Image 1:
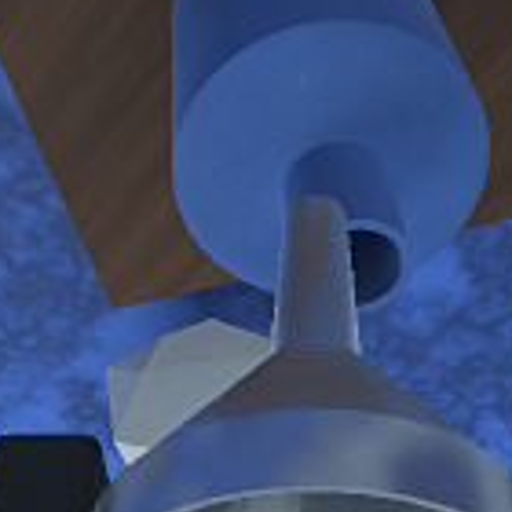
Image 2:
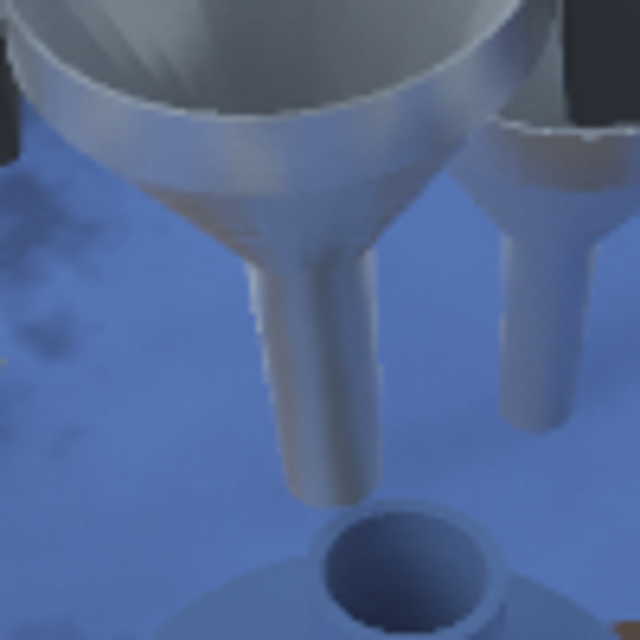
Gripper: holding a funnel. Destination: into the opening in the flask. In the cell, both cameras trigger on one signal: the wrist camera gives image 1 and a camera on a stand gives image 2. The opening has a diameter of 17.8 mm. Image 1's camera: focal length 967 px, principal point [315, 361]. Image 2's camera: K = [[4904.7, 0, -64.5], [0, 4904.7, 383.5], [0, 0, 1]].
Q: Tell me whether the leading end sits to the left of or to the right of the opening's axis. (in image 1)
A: left
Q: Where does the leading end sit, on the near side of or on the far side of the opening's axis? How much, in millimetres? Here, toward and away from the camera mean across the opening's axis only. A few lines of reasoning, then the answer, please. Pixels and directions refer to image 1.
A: Image 1: leading end at [315, 221], opening at [355, 269]
Image 2: leading end at [334, 472], opening at [405, 572]
Let g be the gap along the axis, d the offset away from image 1's camera, and s the offset to the right in image 1
s ≈ -5.1 mm
In image 1 it looks -9.6 mm out along the axis: 0.62 g + 0.78 d + 0.02 s = -9.6
In image 2 it looks 10.3 mm out along the axis: 0.67 g - 0.72 d + 0.19 s = 10.3
Solving: g = 2.0 mm, d = -13.8 mm
Answer: near side, 13.8 mm
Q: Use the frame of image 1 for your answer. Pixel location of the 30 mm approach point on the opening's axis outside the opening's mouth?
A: [381, 382]
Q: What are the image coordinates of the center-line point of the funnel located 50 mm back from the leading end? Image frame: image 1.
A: [315, 439]
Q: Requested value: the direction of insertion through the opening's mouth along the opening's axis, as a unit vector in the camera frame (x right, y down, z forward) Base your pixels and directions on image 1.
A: [-0.11, -0.68, 0.73]
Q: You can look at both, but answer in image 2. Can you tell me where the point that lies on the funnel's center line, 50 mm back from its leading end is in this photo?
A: [296, 143]
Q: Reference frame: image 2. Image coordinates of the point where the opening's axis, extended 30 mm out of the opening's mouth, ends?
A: [419, 377]
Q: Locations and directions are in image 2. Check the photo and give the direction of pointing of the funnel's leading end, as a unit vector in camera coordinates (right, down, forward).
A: [0.14, 0.68, 0.72]
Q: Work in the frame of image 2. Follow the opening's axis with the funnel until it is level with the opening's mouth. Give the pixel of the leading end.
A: [333, 485]
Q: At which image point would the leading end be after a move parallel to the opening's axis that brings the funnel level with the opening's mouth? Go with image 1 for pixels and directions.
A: [314, 214]
